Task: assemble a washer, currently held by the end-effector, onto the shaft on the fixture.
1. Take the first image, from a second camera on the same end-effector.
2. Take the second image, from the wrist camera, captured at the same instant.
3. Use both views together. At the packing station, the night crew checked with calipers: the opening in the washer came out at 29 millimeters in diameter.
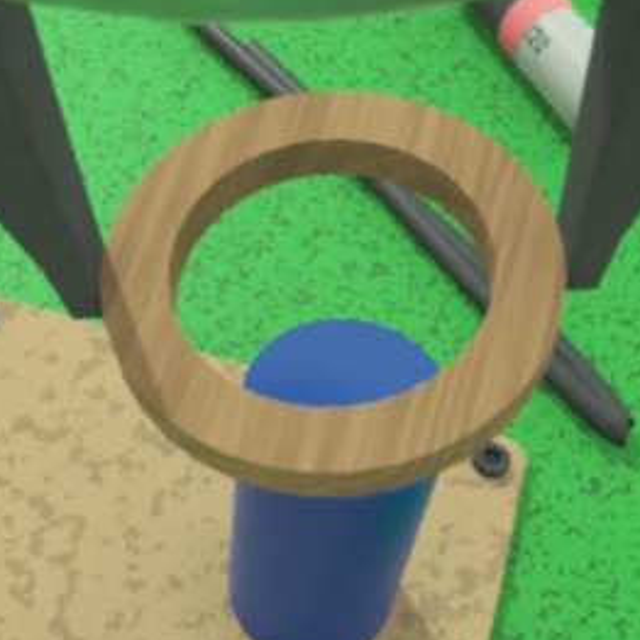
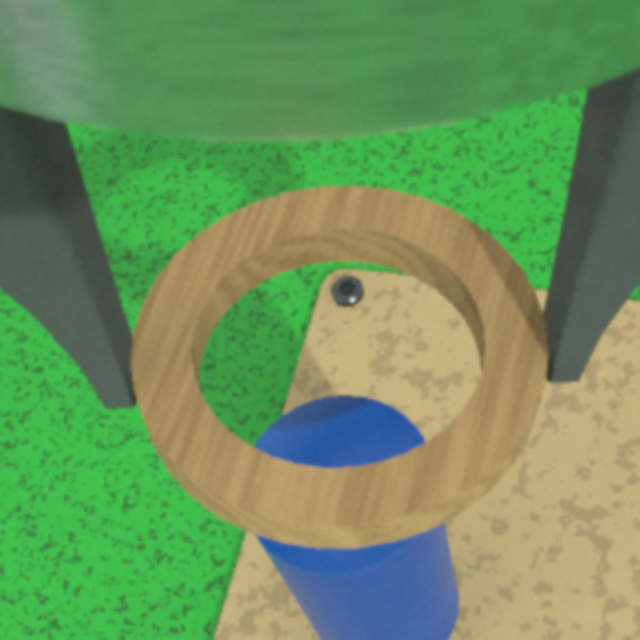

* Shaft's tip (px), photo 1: [348, 404]
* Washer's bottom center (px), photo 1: [332, 297]
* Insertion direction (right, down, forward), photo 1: [-0.08, 0.52, 0.85]
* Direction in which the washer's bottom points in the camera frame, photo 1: [0.05, 0.45, 0.89]
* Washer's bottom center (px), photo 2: [339, 370]
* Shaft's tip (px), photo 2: [336, 480]
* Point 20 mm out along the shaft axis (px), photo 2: [303, 399]
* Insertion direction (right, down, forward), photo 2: [0.19, 0.38, 0.91]
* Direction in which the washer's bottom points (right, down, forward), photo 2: [0.05, 0.45, 0.89]
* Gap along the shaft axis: 21 mm
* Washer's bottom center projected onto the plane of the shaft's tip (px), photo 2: [368, 460]
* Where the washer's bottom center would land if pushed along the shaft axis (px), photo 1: [312, 420]
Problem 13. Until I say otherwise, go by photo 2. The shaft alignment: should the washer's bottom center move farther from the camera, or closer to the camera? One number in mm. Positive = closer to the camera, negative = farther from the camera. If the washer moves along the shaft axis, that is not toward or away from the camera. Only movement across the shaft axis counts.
1
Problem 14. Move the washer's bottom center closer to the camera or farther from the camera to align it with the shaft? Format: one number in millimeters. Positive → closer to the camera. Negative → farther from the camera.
1
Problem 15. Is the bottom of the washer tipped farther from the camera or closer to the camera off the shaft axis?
Closer
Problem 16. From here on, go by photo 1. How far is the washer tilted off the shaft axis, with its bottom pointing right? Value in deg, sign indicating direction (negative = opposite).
7
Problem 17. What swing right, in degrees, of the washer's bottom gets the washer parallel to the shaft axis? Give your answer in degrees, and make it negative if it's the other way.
-7
